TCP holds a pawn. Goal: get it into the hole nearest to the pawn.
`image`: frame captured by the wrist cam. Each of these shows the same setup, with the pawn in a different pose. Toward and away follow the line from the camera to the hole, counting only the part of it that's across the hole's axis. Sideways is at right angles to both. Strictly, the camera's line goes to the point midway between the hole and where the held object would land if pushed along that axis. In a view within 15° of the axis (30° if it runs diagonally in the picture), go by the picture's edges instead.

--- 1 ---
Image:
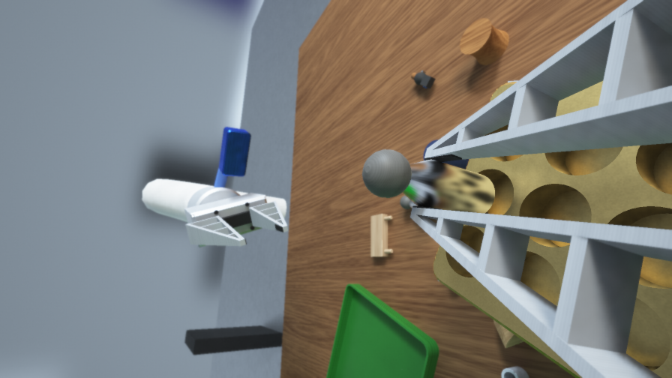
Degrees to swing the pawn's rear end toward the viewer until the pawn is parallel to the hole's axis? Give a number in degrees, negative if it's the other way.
-0.4

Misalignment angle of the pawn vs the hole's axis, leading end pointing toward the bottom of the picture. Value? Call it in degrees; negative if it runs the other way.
-0.1

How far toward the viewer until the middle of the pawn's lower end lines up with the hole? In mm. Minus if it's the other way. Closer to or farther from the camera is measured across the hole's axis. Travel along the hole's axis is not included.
-0.8

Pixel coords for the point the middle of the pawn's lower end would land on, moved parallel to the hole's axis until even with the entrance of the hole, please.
[487, 198]

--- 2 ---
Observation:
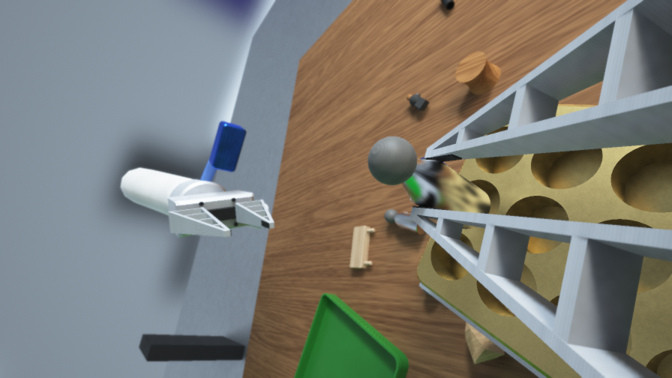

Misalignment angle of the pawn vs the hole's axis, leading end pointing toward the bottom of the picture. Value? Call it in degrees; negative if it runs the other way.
4.4

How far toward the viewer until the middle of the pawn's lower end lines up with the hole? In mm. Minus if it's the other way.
-8.2

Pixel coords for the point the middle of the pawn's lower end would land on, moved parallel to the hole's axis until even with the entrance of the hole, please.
[485, 215]

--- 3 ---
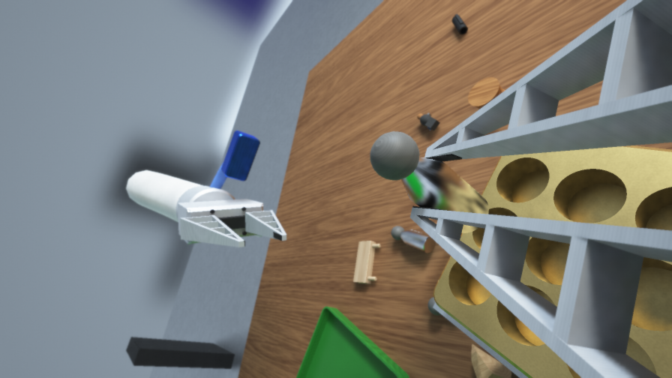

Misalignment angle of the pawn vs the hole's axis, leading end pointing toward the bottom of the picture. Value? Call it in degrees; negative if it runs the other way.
5.5

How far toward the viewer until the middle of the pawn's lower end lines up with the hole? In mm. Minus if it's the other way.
-1.9

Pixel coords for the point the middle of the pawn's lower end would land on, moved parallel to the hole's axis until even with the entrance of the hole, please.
[499, 231]

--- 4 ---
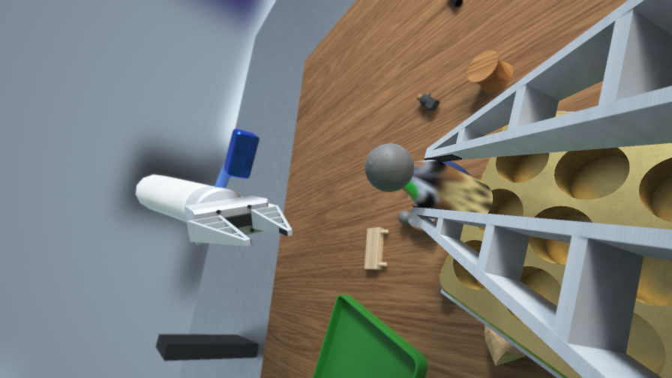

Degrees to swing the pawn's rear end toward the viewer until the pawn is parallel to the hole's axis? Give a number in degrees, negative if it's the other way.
-0.1

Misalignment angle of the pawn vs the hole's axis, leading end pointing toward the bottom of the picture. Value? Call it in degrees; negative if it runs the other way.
-0.1

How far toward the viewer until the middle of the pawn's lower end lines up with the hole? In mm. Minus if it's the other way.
-2.0

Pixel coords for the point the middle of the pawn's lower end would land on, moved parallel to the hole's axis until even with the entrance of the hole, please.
[500, 213]

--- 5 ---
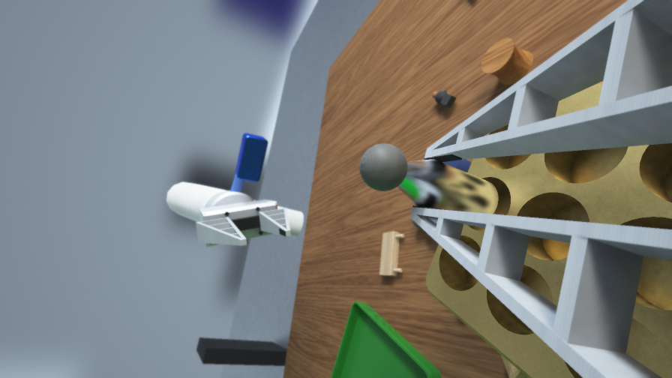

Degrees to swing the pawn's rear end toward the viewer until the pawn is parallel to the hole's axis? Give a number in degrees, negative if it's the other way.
0.0

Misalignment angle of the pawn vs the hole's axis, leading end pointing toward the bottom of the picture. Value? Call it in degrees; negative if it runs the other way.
0.0

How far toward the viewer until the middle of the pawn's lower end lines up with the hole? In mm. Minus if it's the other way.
0.7

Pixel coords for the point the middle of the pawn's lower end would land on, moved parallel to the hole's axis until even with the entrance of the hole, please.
[482, 203]

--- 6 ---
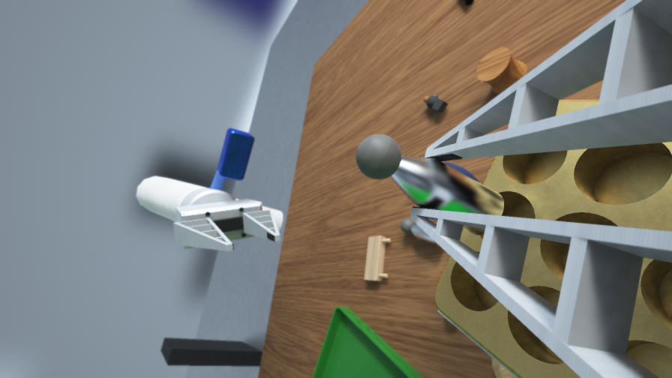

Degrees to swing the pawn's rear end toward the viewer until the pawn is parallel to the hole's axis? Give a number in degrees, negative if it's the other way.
20.2

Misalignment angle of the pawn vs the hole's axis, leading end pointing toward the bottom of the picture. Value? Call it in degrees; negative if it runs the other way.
4.1

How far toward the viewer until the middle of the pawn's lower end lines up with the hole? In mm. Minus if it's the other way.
3.0

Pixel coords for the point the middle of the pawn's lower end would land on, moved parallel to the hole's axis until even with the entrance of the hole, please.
[496, 218]

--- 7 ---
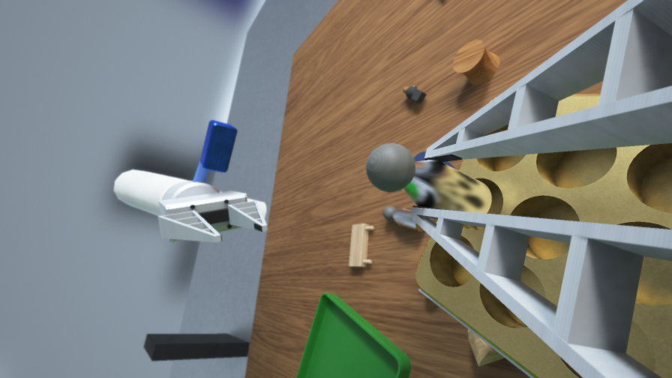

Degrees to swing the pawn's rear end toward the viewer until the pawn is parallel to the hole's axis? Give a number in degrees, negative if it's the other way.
0.0

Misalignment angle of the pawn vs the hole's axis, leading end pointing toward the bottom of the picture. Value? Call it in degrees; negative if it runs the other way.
0.0

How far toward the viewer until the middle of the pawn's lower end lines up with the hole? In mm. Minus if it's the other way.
0.0

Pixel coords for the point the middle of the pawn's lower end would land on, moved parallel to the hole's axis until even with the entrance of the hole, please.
[475, 203]

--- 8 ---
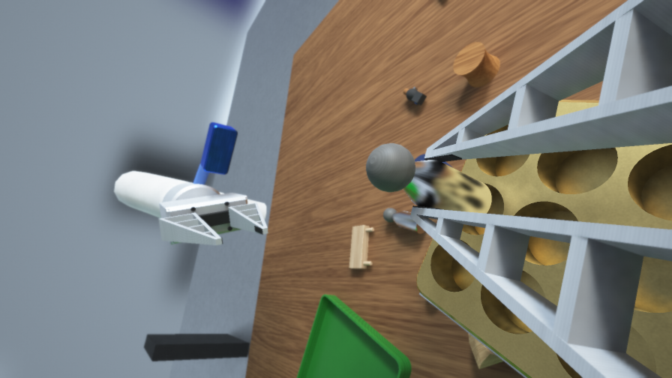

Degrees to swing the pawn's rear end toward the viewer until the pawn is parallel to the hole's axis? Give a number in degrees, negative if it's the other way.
0.0

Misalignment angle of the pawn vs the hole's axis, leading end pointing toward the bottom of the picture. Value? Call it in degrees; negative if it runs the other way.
0.0

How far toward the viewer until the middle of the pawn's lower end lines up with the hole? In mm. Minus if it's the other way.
0.8

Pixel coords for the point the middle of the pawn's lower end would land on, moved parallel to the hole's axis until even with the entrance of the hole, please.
[477, 204]
